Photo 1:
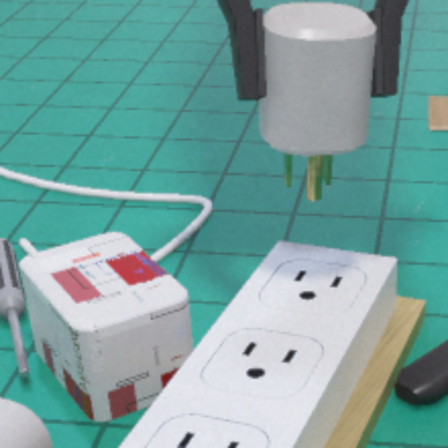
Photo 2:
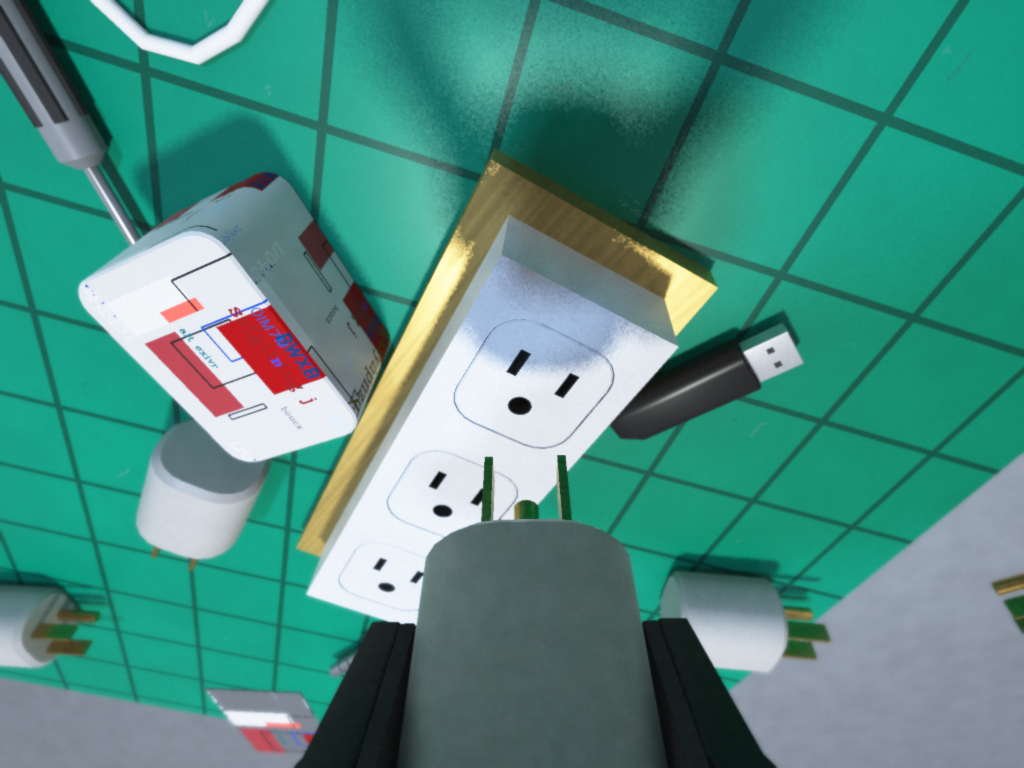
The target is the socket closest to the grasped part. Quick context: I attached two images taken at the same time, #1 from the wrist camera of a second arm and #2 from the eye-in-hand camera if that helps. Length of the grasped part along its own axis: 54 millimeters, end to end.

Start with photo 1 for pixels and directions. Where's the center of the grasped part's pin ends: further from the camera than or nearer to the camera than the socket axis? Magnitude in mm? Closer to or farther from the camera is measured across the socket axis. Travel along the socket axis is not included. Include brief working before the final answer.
Photo 1: tip at (310, 190), socket at (313, 286)
Photo 2: tip at (525, 485), socket at (531, 389)
Let g be the gap along the axis, d the offset away from photo 1's camera, and s the offset to the right in photo 1
s ≈ -0.6 mm
In photo 1 it looks 30.2 mm out along the axis: 0.86 g + 0.51 d = 30.2
In photo 2 it looks 17.7 mm out along the axis: 0.63 g - 0.77 d + 0.1 s = 17.7
Solving: g = 32.9 mm, d = 3.8 mm
=> Further, 3.8 mm
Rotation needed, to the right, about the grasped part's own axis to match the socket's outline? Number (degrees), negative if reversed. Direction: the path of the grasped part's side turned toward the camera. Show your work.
Across its tip, its midline runs from (287, 191) to (332, 189)
Matched to the socket, that would run from (288, 186) to (331, 194)
So it's rolled about 30° to the right
=> -30
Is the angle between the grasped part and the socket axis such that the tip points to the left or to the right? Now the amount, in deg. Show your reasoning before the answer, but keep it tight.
Tip at (310, 190)
50 mm back along its center line: (318, 31)
If it were straight, that would be at (307, 30)
The difference has a component of 10.9 px to the right
At about 3.48 px/mm, that's 10.9 / 3.48 = 3.1 mm
Its rear end leans asin(3.1 / 50) = 4° that way, so its tip points to the left
=> Left, 4 degrees
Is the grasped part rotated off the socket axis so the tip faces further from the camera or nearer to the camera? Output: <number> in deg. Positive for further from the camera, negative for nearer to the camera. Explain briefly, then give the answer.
If it were straight, the grasped part would be seen about 65° from end-on
It's seen about 65° from end-on
Its rear end leans 65 - 65 = 0°
=> 0
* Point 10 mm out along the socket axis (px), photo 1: (312, 259)
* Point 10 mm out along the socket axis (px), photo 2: (530, 418)
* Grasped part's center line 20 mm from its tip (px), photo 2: (527, 582)
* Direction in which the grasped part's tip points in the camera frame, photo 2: [0.00, -0.63, 0.78]
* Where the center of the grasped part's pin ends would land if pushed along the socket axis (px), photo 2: (532, 377)
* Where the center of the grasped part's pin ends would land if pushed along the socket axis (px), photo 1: (311, 281)
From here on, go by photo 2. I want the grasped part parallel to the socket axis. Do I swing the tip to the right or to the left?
Right
